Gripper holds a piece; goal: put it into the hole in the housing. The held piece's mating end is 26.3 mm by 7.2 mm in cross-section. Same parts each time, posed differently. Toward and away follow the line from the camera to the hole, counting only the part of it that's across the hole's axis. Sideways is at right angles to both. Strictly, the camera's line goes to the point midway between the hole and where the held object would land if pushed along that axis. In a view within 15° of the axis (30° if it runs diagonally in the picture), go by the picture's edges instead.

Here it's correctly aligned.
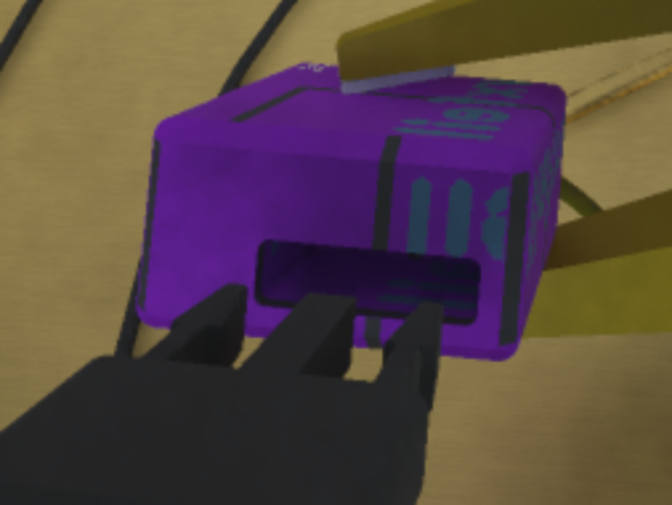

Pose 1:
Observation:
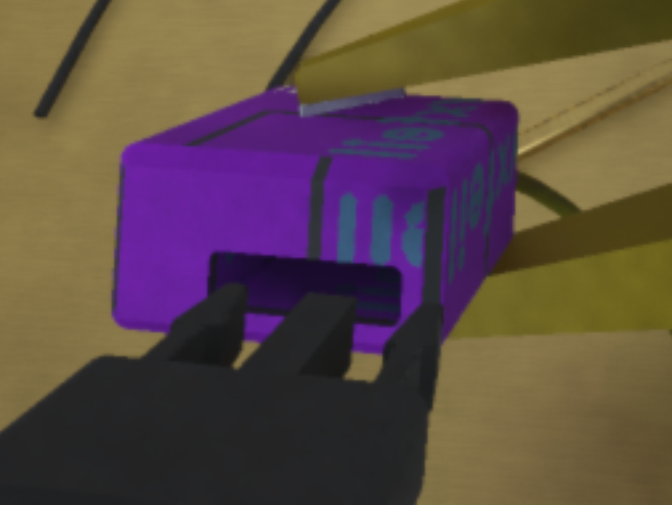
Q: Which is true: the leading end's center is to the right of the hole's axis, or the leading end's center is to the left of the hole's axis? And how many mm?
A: right, 14.3 mm
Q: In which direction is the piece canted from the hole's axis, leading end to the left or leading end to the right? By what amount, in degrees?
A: left, 4 degrees
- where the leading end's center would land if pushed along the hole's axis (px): [407, 246]
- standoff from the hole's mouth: 23.8 mm

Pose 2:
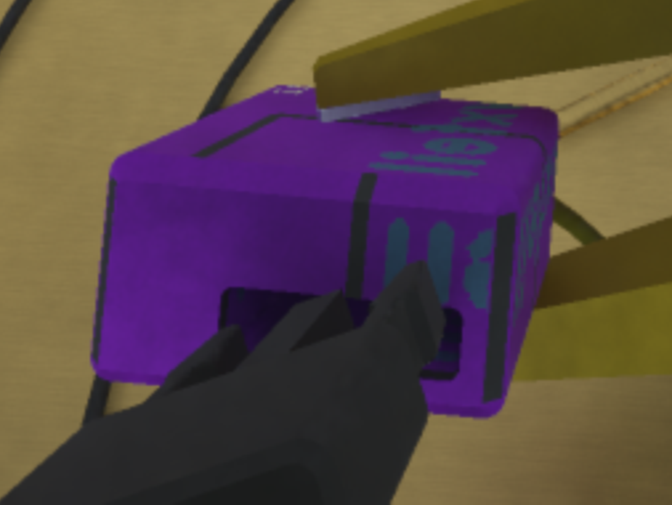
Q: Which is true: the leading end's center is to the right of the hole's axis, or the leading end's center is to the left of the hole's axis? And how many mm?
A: right, 0.3 mm
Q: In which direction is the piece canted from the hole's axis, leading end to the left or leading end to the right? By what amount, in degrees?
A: 0 degrees
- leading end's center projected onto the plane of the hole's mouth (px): [341, 313]
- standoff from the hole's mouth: 3.4 mm

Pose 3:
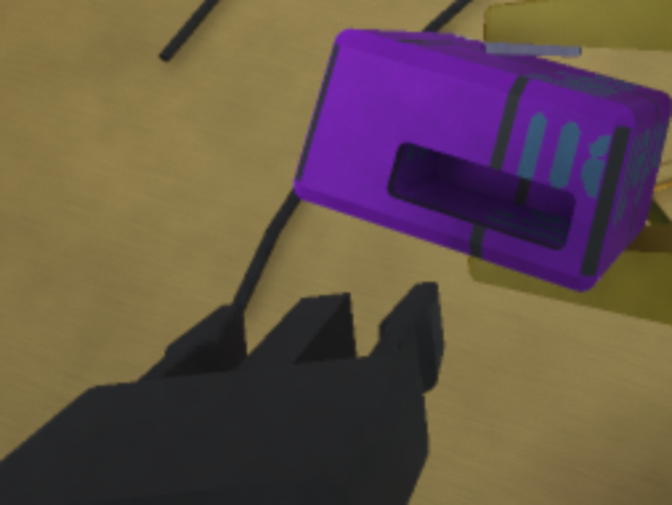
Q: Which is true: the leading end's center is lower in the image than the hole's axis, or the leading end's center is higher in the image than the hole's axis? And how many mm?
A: lower, 5.5 mm
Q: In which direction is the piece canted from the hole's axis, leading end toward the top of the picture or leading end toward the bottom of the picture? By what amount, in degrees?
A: up, 11 degrees
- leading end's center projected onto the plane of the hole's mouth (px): [439, 262]
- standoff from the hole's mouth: 30.9 mm

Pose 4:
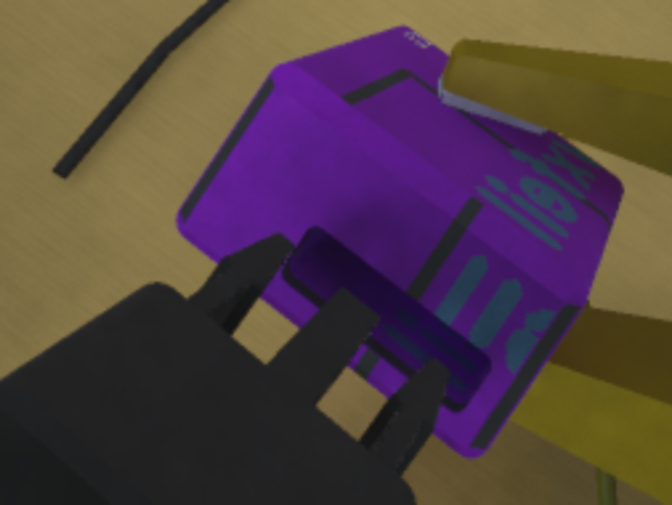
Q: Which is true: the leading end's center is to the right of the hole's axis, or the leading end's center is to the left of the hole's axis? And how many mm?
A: left, 0.4 mm
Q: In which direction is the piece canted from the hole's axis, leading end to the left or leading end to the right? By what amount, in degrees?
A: left, 1 degree
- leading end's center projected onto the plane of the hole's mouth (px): [381, 286]
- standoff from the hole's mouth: 11.1 mm

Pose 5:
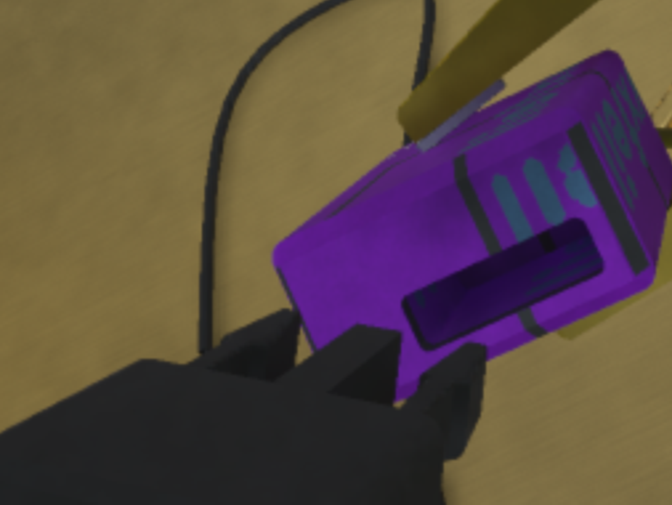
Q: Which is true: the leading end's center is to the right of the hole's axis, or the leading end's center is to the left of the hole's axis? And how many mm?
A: left, 7.5 mm
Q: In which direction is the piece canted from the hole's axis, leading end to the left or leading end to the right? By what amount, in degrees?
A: right, 4 degrees
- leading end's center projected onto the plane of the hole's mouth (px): [444, 271]
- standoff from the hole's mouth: 22.7 mm

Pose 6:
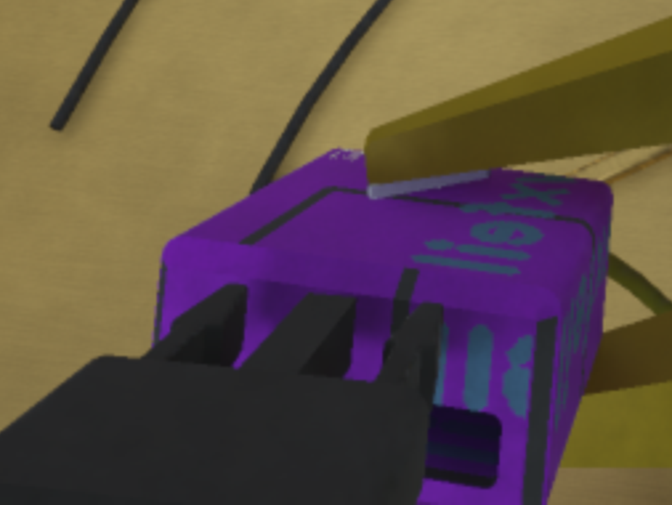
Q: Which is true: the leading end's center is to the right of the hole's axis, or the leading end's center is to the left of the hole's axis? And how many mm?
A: left, 11.0 mm
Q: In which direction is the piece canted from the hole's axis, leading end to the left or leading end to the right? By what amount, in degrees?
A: left, 4 degrees
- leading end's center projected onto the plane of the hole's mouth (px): [345, 312]
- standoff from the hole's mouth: 3.7 mm

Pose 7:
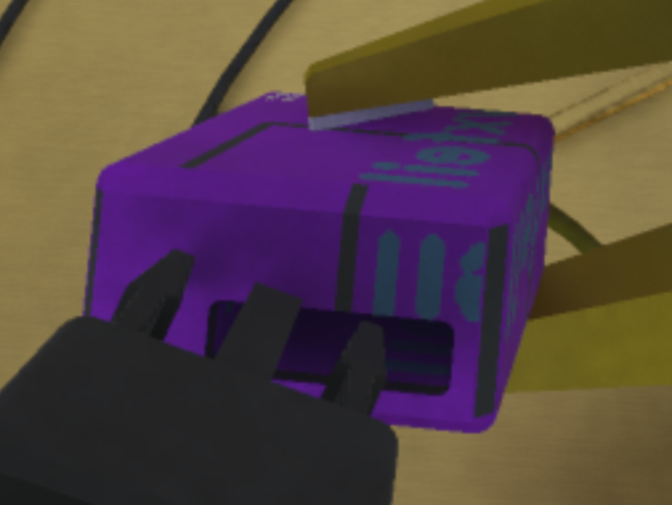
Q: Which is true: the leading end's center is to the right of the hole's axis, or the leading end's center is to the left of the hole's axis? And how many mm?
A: left, 6.9 mm
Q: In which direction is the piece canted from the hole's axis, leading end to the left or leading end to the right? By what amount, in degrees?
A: left, 10 degrees
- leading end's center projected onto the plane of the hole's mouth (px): [275, 310]
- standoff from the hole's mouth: 2.7 mm
